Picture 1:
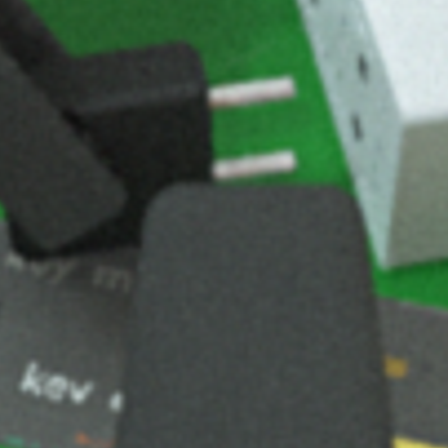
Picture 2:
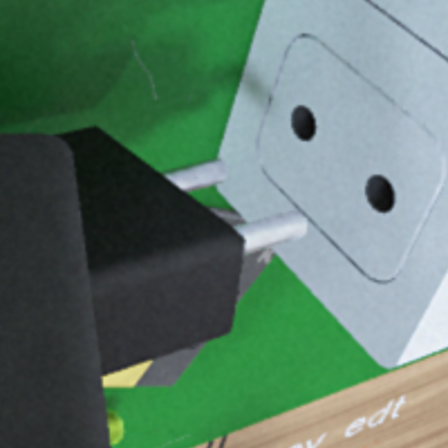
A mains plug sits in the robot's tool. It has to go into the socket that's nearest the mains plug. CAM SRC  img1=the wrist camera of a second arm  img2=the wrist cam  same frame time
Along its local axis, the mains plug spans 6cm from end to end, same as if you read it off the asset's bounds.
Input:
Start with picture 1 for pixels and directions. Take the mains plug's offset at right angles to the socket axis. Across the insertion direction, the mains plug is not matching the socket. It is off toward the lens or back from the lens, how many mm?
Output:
Toward the lens, 2 mm.

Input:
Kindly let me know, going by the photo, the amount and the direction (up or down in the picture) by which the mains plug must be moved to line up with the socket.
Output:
Up, 3 mm

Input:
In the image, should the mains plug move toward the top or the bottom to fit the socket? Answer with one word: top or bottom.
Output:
top
